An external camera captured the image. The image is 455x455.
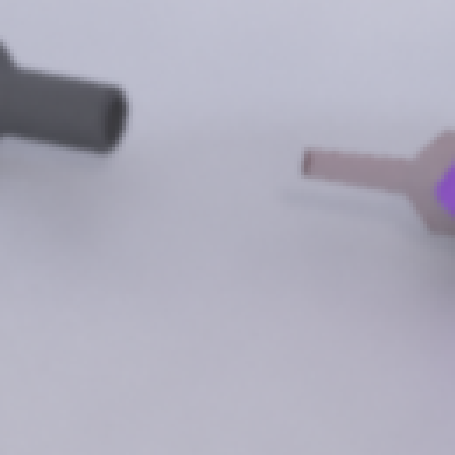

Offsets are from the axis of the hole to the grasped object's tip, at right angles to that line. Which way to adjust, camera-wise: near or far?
Far.

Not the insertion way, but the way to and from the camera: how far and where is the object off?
3.6 mm too close to the camera

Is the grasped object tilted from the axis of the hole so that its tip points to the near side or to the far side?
near side

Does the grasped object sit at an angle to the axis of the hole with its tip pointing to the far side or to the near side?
near side

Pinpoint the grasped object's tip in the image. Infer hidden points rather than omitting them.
[306, 162]

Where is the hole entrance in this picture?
[114, 120]

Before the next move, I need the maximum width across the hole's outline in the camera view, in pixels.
45 px

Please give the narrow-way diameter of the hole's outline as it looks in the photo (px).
19 px

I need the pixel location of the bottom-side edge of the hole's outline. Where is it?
[110, 143]

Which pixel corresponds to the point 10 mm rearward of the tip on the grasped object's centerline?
[404, 176]

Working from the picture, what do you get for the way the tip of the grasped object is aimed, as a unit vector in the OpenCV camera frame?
[-0.98, -0.12, 0.15]

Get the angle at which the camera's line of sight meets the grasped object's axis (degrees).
78°

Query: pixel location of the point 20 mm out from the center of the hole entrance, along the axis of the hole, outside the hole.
[294, 154]

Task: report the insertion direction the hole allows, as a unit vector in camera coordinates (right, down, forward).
[-0.94, -0.14, 0.32]

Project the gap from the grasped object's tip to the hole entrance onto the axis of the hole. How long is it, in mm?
22.8 mm

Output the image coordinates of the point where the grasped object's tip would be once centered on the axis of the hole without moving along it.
[320, 159]

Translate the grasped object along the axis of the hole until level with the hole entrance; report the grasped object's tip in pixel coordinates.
[99, 123]

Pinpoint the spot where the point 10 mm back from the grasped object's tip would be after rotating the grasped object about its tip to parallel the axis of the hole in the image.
[399, 180]
